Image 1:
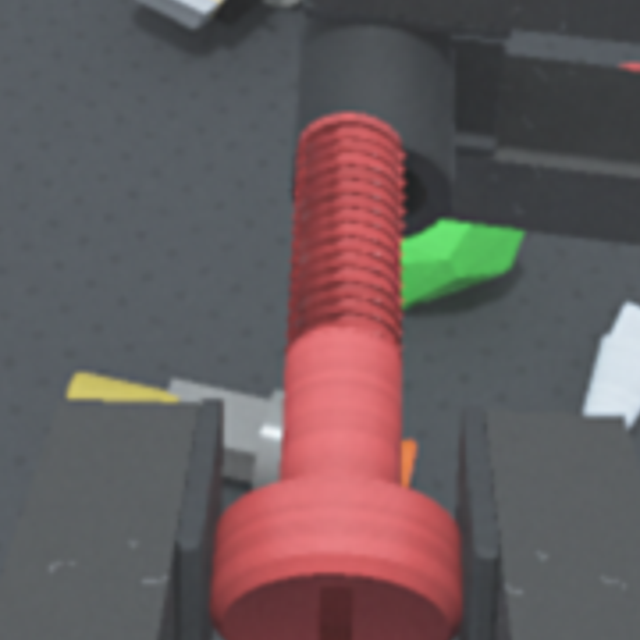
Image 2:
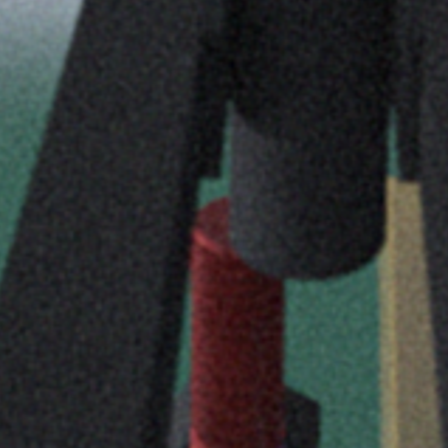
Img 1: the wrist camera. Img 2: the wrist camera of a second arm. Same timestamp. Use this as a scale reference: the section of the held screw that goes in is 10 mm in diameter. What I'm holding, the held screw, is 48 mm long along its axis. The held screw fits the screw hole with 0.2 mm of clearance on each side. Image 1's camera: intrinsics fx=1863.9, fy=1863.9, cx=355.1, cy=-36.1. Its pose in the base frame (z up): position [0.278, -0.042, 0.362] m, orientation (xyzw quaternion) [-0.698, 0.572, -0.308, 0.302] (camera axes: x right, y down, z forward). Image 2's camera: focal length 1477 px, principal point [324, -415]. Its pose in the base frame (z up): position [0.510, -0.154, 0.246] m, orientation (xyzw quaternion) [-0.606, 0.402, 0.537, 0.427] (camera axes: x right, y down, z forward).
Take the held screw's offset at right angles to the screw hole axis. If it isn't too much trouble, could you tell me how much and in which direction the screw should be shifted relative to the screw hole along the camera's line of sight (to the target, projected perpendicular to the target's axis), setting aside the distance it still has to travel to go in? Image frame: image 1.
7 mm away from the camera

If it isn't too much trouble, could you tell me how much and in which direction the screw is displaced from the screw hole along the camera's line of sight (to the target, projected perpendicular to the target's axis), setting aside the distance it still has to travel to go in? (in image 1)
7 mm toward the camera

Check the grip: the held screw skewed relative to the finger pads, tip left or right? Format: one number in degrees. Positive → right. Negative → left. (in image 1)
0.0

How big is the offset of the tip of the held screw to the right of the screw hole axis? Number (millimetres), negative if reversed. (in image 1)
-2
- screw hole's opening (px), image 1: [373, 195]
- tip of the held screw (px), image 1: [350, 147]
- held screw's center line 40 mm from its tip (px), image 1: [338, 538]
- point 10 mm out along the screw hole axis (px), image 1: [371, 279]
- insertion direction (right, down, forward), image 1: [0.02, -0.69, 0.73]
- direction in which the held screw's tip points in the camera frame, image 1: [0.02, -0.69, 0.73]
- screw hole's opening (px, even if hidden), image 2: [308, 234]
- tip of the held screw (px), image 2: [239, 220]
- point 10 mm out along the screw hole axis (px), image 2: [306, 324]
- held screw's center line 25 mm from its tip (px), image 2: [237, 437]
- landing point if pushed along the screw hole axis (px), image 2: [239, 218]
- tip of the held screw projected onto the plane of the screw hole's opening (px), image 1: [350, 145]

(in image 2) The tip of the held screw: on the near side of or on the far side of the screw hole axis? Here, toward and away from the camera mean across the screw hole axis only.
far side

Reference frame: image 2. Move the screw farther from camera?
No
